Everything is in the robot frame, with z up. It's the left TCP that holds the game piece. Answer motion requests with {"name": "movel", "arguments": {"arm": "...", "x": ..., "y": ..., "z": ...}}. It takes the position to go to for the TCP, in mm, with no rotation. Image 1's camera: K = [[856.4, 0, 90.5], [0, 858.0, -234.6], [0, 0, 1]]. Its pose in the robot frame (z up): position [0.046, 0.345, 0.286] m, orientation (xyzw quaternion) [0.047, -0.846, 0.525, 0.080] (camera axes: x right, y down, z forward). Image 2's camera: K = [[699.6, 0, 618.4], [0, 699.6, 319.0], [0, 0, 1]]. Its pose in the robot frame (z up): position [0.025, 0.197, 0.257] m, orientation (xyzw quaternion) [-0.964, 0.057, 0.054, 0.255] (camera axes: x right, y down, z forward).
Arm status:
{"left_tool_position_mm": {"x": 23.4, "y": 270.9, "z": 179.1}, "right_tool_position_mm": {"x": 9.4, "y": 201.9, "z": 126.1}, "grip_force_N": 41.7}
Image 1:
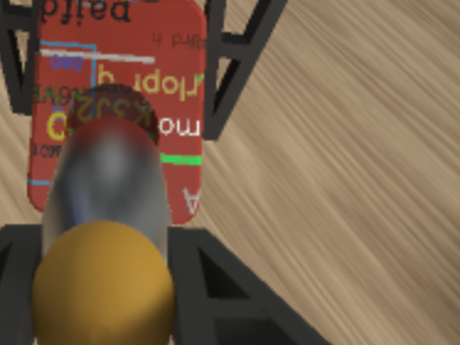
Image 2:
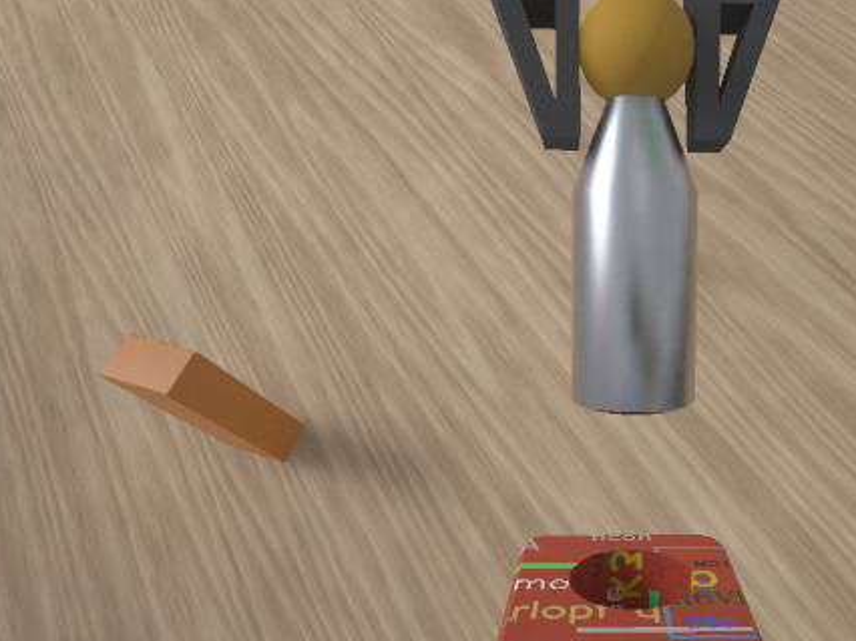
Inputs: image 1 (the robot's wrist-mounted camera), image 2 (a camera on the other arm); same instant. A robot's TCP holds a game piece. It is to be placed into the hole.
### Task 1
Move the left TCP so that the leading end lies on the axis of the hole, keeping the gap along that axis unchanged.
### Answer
{"name": "movel", "arguments": {"arm": "left", "x": 23.4, "y": 270.9, "z": 179.1}}
